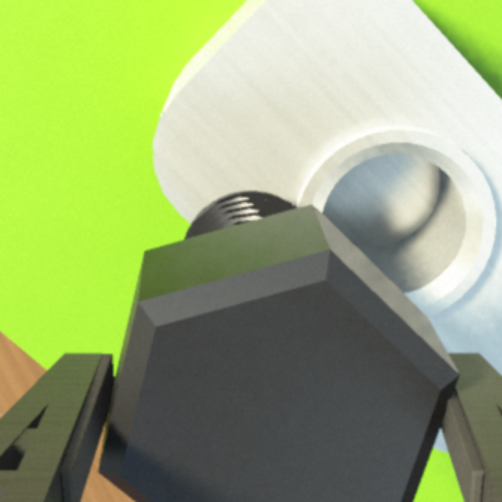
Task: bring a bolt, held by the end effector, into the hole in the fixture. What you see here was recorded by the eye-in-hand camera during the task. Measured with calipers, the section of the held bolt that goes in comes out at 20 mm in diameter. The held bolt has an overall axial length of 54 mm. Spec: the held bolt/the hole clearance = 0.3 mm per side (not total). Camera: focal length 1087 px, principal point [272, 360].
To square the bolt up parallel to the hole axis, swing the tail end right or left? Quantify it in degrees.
3° left
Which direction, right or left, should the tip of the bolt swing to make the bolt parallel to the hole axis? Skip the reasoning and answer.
Right
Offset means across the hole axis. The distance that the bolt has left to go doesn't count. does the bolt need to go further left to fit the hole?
no
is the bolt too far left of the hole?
yes
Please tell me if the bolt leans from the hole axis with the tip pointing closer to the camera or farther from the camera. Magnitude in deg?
1° closer
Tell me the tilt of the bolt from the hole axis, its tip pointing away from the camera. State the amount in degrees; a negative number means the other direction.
-1
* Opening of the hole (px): [395, 230]
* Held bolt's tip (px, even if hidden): [250, 256]
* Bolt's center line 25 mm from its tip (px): [260, 321]
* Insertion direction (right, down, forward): [-0.01, -0.40, 0.92]
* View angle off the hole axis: 18°
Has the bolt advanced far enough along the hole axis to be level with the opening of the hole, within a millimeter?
Yes
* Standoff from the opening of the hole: 0.0006 m
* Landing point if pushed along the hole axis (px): [250, 255]
